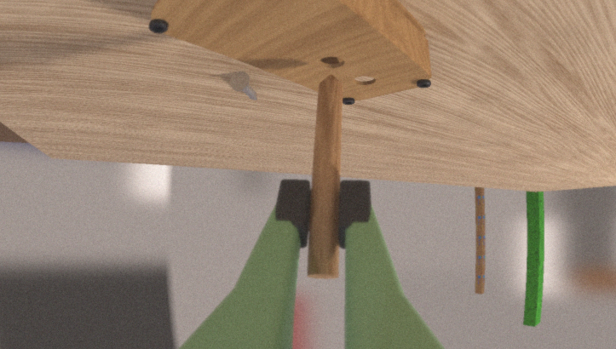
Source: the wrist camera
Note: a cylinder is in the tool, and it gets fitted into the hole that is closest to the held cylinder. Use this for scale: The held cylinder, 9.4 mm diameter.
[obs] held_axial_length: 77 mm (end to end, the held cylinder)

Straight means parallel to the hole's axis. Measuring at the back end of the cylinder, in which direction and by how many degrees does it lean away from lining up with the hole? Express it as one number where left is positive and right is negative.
+2°
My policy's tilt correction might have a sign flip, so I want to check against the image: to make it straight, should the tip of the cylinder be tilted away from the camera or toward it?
The tip should be tilted toward the camera.
